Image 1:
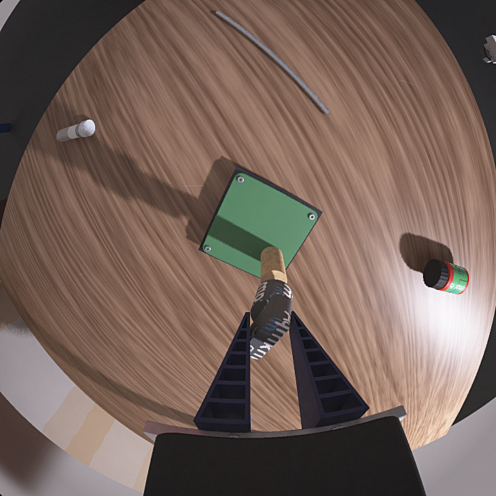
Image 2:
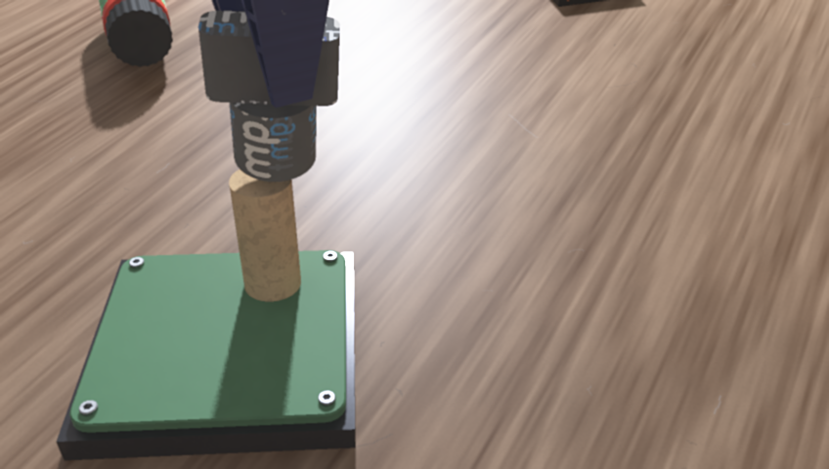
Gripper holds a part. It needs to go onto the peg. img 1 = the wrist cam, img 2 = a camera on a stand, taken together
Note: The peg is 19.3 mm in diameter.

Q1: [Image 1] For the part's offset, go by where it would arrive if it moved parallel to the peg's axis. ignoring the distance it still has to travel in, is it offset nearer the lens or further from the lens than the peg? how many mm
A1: further from the lens, 5.8 mm
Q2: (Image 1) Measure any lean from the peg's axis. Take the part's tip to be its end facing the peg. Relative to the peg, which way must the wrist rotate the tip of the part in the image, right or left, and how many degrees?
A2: Left, 10 degrees
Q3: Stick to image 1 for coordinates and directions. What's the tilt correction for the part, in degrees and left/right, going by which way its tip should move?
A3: 10° left
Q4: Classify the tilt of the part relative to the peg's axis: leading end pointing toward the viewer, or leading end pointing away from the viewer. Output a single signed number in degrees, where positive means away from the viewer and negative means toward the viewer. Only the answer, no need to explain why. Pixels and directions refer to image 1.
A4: 2
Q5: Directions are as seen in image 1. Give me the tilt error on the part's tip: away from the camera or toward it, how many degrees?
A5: Away from the camera, 2°
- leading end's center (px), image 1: [274, 293]
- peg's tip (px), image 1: [273, 281]
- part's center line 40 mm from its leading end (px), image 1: [265, 334]
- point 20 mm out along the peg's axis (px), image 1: [275, 298]
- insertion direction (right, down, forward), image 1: [0.04, -0.41, 0.91]
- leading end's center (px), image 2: [275, 155]
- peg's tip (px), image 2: [260, 179]
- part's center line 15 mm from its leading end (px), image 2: [273, 116]
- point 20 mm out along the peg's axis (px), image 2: [253, 122]
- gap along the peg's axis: 6.7 mm
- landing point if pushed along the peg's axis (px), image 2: [277, 173]
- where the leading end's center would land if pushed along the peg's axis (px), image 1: [274, 288]
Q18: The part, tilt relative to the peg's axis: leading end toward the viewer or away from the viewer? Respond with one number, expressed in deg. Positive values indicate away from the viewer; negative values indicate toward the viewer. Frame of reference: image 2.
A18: 9
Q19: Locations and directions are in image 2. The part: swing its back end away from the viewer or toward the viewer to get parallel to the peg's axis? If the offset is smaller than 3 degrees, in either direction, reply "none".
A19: away
